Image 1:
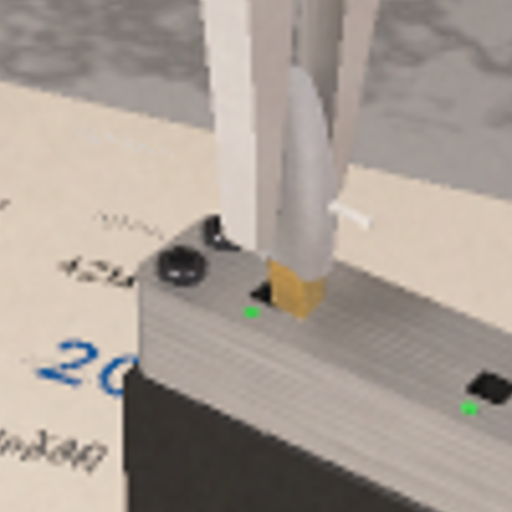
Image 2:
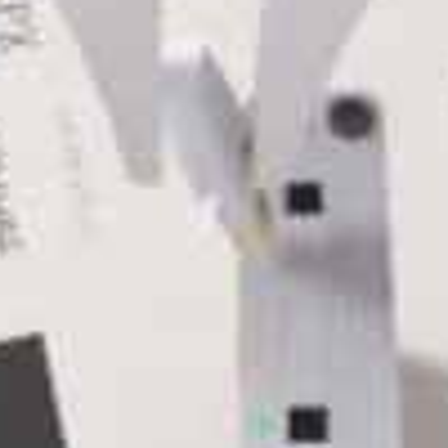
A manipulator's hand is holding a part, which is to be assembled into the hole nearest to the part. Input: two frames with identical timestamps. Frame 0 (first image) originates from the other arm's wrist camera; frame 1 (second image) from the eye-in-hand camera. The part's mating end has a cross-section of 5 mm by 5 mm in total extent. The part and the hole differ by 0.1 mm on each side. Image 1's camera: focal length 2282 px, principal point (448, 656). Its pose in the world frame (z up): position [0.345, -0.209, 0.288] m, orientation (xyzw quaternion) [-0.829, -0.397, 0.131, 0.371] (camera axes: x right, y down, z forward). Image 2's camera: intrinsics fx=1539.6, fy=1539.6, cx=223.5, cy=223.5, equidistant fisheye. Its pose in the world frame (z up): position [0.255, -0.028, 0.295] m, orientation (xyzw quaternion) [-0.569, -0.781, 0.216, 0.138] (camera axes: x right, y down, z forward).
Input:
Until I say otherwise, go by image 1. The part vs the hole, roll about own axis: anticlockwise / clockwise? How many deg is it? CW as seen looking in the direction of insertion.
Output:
Can't tell exactly from this view: somewhere between 12 degrees clockwise and 19 degrees anticlockwise. A closer look or another angle would help.
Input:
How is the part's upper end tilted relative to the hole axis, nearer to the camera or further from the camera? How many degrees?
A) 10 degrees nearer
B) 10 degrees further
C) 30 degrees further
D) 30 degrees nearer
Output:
A
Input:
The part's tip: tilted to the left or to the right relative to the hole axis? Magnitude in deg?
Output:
7 degrees right
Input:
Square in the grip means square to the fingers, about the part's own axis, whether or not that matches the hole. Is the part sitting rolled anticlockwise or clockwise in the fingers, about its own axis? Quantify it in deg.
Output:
Unclear from this view: probably between 30 degrees clockwise and 1 degree anticlockwise. A closer look or another angle would help.
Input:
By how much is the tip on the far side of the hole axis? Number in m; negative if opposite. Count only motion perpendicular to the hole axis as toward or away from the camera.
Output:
-0.0102
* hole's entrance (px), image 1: (275, 294)
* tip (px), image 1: (299, 301)
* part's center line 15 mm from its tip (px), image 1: (288, 211)
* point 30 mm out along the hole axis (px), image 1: (282, 87)
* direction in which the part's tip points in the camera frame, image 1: [0.03, 0.59, 0.81]
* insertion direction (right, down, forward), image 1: [-0.08, 0.72, 0.69]
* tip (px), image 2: (252, 228)
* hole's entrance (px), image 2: (303, 198)
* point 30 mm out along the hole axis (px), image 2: (307, 69)
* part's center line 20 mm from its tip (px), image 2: (214, 147)
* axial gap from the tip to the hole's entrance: 0.0062 m
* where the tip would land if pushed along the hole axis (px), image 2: (253, 252)
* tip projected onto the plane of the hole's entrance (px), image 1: (298, 342)
